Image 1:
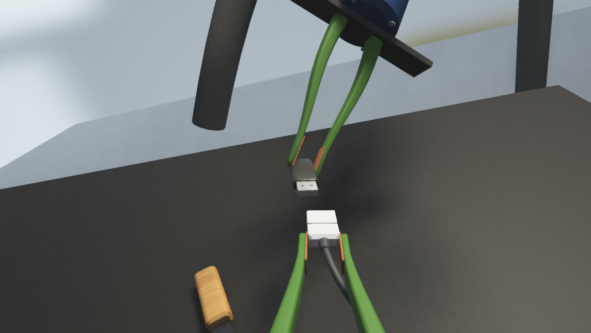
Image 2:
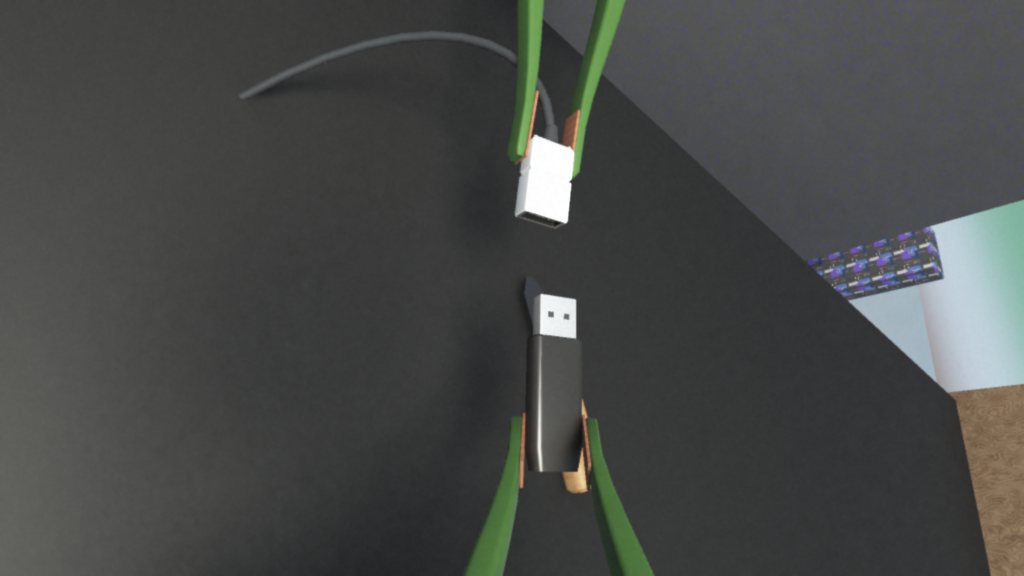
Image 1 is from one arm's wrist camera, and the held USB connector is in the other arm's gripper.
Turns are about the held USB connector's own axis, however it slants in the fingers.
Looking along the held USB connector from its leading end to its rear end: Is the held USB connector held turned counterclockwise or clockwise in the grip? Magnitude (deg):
counterclockwise, 29°
